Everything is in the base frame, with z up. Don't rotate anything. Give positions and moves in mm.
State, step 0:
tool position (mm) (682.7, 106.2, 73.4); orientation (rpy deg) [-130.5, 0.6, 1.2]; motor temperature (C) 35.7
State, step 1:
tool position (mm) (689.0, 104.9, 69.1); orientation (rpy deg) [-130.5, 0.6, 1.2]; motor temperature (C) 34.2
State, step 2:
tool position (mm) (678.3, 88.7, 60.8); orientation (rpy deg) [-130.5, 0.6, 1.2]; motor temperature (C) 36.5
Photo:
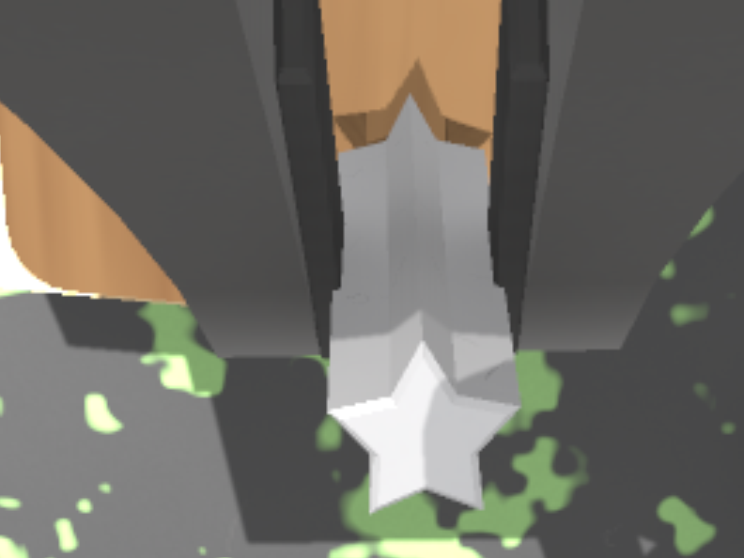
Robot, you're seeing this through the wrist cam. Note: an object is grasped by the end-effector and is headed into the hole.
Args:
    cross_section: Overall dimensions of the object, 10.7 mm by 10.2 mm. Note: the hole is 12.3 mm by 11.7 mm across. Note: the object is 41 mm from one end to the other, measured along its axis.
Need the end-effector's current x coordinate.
678.3

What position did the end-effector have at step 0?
(682.7, 106.2, 73.4)
